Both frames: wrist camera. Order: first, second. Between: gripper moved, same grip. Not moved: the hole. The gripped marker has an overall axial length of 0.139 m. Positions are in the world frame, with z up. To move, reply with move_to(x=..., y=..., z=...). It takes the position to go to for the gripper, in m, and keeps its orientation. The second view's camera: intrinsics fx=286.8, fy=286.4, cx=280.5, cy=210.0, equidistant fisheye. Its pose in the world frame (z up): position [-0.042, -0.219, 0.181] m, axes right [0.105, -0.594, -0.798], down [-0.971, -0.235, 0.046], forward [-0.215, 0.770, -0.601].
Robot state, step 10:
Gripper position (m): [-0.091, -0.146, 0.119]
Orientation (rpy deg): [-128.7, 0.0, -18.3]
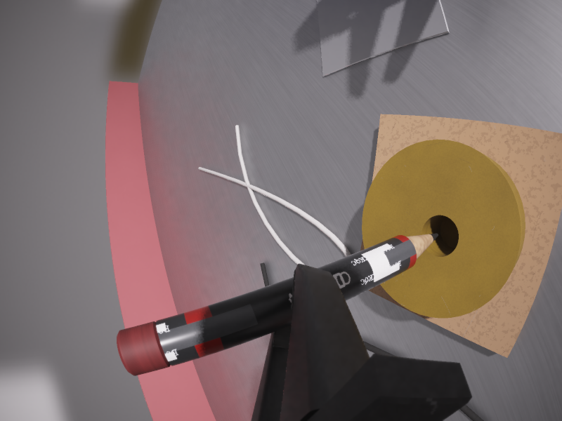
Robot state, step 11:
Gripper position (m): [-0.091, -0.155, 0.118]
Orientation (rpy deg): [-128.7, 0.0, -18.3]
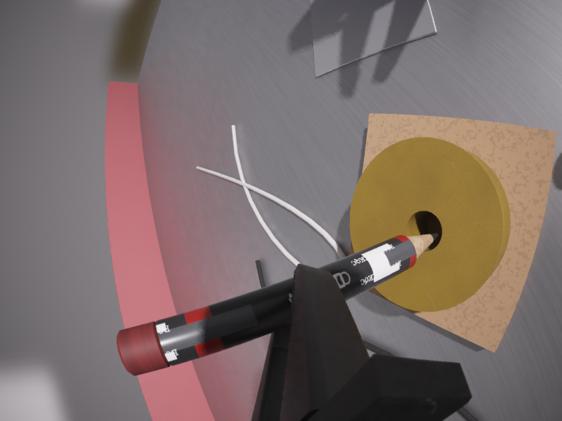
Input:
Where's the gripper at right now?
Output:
[-0.091, -0.155, 0.118]
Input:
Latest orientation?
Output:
[-128.7, 0.0, -18.3]
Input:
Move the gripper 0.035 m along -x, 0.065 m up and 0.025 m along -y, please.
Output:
move_to(x=-0.126, y=-0.180, z=0.183)
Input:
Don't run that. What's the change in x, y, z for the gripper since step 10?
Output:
[0.000, -0.009, -0.001]
